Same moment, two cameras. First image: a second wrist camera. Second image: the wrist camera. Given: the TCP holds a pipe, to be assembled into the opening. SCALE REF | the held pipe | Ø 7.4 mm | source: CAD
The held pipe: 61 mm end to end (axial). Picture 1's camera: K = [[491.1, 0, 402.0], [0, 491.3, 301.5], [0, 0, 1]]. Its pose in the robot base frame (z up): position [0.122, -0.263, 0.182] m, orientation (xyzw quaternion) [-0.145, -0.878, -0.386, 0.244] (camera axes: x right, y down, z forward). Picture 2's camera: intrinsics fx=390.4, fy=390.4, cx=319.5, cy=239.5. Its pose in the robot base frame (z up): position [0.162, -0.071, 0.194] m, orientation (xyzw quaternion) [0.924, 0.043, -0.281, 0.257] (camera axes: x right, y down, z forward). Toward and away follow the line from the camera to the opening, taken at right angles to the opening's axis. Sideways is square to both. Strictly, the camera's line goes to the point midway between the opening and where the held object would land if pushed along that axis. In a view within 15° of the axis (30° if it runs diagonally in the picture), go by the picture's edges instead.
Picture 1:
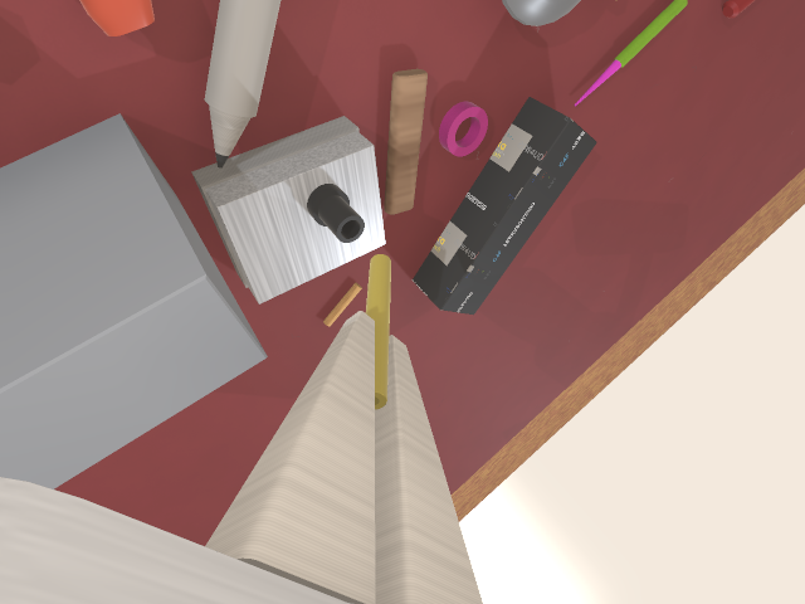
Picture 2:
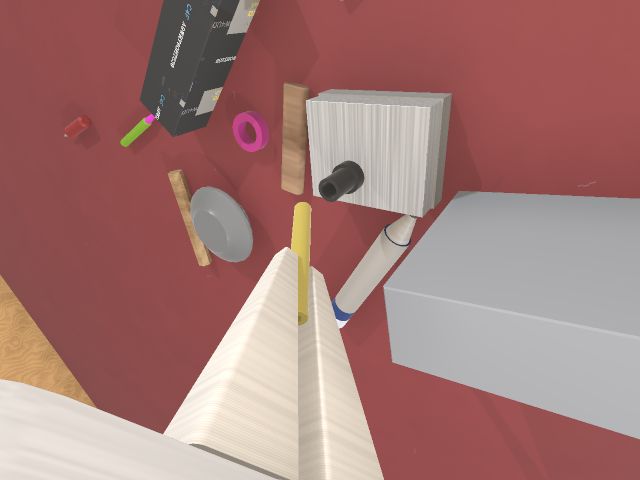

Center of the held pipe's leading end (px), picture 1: (380, 262)
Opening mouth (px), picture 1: (350, 229)
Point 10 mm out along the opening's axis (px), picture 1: (364, 243)
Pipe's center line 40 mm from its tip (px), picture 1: (376, 343)
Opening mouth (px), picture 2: (328, 190)
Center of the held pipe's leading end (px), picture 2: (302, 208)
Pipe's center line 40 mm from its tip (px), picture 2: (299, 272)
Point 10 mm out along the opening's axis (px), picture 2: (317, 198)
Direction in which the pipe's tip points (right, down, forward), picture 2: [0.00, -0.63, 0.77]
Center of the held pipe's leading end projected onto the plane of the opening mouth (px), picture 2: (329, 190)
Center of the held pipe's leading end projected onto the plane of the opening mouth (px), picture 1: (350, 229)
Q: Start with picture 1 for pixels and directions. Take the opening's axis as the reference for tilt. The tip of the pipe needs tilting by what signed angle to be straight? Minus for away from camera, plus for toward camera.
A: +24°
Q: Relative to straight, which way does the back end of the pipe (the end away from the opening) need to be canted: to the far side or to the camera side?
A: Far side
